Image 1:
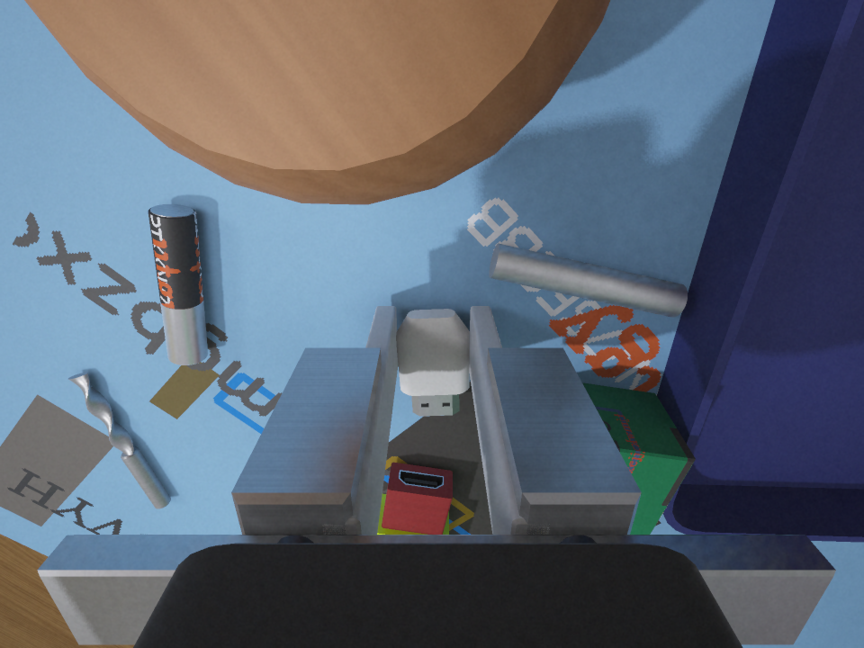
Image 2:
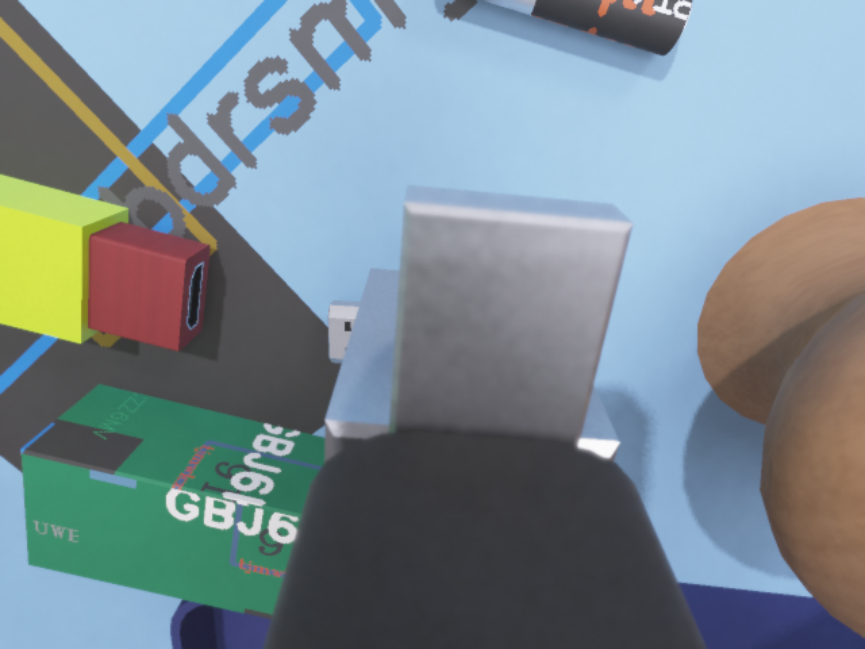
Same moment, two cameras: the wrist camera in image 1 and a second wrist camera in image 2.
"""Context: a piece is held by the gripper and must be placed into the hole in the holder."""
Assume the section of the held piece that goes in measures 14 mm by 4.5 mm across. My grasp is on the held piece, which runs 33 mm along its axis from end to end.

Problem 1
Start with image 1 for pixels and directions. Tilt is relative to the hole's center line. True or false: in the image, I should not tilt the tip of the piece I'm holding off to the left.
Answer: False
